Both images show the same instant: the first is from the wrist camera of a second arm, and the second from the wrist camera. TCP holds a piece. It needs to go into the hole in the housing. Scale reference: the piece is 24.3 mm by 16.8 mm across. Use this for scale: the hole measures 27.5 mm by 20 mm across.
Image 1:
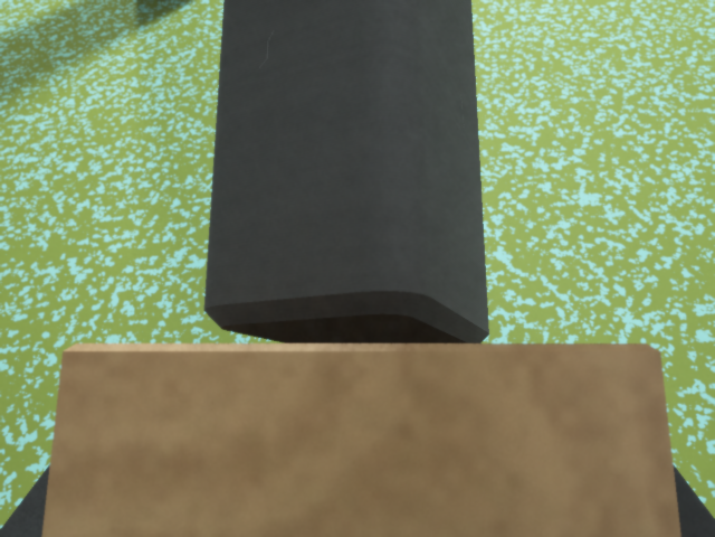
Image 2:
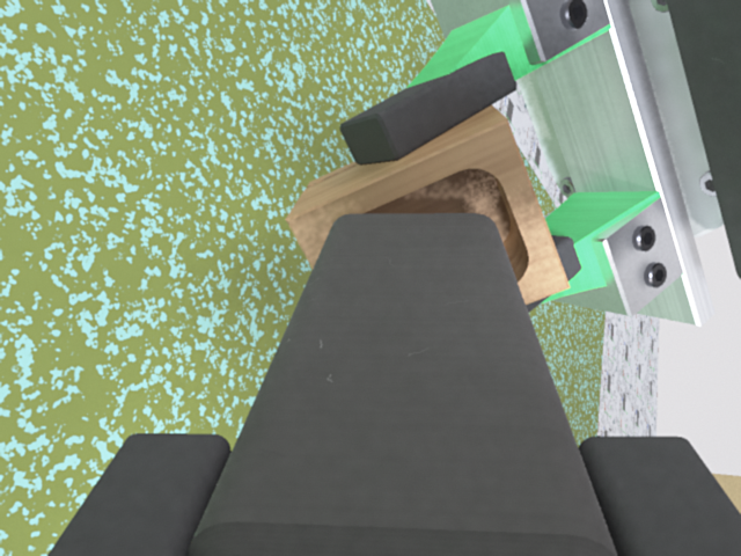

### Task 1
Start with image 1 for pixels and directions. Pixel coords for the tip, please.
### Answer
(364, 339)
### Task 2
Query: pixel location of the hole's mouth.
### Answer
(361, 366)
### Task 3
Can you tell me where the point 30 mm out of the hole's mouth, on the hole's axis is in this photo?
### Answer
(361, 20)
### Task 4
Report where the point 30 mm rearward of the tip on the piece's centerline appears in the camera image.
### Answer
(363, 21)
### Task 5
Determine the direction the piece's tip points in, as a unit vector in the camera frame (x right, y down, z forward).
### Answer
[0.00, 0.97, -0.23]
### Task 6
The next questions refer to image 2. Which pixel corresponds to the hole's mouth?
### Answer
(429, 254)
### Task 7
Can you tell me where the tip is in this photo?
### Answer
(413, 265)
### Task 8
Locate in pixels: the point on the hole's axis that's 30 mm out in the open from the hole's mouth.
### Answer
(437, 353)
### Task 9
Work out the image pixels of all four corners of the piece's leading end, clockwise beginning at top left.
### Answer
(338, 219), (490, 219), (484, 309), (342, 308)
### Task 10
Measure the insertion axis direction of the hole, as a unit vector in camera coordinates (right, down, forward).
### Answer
[0.05, -0.40, 0.92]
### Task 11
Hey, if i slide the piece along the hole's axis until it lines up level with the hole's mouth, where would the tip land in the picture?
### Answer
(413, 259)
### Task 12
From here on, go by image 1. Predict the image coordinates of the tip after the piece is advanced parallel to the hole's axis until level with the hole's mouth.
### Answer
(364, 368)
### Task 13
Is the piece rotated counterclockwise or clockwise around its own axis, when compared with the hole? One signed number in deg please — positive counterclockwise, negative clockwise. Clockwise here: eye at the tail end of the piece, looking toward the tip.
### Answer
-24
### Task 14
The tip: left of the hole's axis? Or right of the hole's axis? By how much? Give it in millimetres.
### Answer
0 mm
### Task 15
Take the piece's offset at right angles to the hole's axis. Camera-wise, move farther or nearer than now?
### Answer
Nearer
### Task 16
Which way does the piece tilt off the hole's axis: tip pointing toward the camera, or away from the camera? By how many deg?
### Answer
Toward, 1°
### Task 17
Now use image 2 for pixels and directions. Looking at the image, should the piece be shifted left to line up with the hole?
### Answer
No
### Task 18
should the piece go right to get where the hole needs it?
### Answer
yes
